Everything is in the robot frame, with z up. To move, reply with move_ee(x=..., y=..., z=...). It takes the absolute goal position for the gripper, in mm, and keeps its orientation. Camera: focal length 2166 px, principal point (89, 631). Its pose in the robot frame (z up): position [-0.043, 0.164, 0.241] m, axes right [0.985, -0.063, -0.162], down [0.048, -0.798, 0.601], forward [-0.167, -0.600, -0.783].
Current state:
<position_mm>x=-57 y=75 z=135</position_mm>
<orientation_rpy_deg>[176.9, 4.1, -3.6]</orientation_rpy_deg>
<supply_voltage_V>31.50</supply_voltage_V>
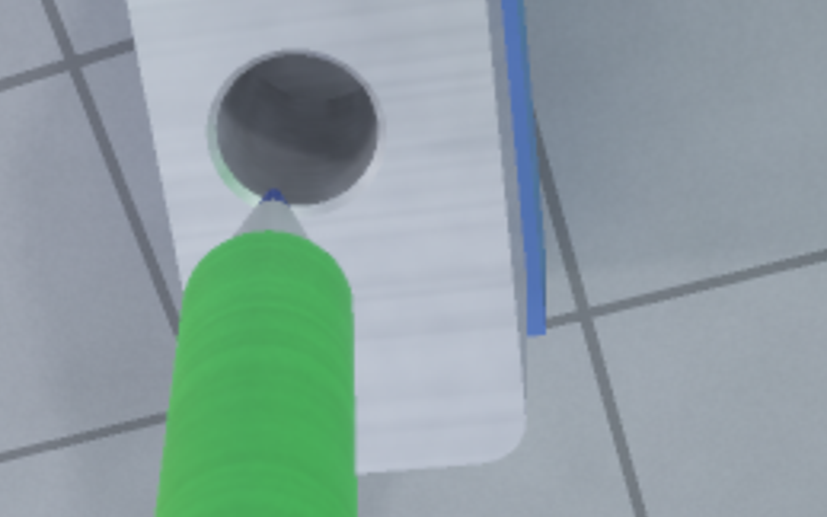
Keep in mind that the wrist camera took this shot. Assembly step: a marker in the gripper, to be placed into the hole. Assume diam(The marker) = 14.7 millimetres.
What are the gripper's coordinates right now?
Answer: x=-57 y=75 z=135

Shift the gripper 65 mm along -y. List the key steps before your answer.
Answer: Now at x=-57 y=75 z=135
Move by x=0 y=-65 z=0
x: -57 + 0 = -57
y: 75 - 65 = 10
z: 135 + 0 = 135
Answer: move_ee(x=-57, y=10, z=135)

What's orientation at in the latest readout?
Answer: [176.9, 4.1, -3.6]

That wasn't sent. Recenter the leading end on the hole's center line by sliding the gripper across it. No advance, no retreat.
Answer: move_ee(x=-56, y=77, z=135)
